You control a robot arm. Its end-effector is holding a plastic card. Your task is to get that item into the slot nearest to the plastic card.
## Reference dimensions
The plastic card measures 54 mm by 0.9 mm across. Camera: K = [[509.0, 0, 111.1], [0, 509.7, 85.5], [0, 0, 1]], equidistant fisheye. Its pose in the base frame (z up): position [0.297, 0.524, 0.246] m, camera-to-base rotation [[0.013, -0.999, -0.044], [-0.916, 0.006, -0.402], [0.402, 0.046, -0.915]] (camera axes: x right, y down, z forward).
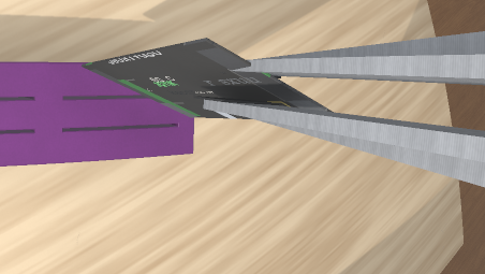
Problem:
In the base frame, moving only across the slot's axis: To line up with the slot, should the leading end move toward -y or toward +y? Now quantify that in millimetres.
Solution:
2.0 mm +y
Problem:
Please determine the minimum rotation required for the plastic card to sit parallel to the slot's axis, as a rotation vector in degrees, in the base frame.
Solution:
[0, -5, 0]
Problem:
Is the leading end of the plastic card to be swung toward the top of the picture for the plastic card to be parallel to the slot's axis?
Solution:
yes
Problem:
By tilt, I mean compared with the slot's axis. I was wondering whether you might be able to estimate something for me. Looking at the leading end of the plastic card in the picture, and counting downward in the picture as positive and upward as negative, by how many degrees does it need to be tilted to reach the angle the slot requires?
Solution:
-5°
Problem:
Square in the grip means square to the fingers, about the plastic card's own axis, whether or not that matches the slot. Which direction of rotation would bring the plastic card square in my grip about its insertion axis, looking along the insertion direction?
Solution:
Counterclockwise
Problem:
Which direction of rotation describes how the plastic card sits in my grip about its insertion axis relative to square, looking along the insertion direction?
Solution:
Clockwise
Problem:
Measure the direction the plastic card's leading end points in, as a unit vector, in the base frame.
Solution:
[-0.08, 0.00, -1.00]
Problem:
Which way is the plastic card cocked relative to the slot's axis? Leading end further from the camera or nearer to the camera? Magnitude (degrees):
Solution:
1° further
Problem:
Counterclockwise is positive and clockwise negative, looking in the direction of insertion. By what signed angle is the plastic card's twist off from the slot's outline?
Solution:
-23°
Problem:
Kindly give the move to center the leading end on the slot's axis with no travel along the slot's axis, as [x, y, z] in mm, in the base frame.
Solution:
[-2.5, 2.0, 0.0]
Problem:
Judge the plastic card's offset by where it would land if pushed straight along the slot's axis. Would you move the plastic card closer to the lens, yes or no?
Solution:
Yes
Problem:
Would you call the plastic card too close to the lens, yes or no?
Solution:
No
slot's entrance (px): (124, 97)
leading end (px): (138, 92)
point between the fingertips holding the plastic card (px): (222, 86)
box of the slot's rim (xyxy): [65, 94, 177, 99]
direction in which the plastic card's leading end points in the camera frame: [-0.40, 0.04, 0.92]
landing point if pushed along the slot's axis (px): (128, 90)
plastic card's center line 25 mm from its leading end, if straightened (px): (169, 96)
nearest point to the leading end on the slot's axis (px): (134, 98)
